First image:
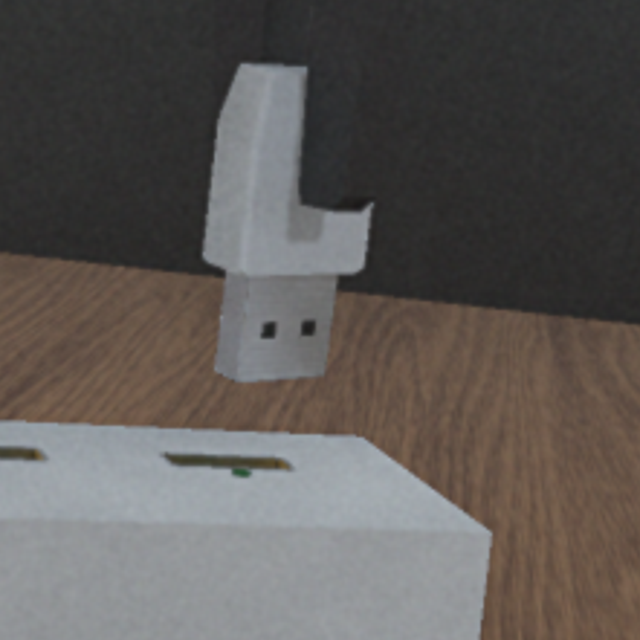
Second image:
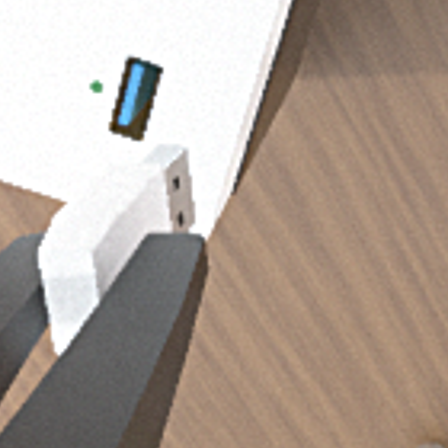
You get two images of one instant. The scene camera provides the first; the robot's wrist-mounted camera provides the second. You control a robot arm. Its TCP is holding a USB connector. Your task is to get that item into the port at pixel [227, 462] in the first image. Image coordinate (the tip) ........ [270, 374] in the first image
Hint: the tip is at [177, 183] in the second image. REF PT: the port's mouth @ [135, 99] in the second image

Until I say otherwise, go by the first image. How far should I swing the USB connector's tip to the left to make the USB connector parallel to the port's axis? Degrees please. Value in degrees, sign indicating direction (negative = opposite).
-1
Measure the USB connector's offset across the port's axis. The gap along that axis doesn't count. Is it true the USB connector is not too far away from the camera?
No
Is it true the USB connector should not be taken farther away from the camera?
Yes
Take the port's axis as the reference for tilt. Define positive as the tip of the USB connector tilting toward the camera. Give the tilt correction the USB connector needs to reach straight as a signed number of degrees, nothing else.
4
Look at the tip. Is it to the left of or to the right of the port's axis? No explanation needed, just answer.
right
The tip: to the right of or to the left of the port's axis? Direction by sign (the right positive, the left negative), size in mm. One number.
+3.5
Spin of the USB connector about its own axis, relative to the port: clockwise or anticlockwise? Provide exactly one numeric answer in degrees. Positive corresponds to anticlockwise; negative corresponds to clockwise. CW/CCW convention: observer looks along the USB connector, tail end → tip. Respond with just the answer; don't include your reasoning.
+21
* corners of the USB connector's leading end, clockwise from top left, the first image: [213, 372], [301, 366], [326, 377], [237, 383]
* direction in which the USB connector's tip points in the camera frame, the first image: [-0.12, 0.97, 0.20]
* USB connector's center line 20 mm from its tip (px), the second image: [119, 249]
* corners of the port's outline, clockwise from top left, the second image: [127, 53], [164, 66], [143, 143], [107, 131]
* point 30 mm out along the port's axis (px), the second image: [56, 194]
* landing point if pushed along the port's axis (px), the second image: [191, 160]
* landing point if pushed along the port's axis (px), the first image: [263, 442]
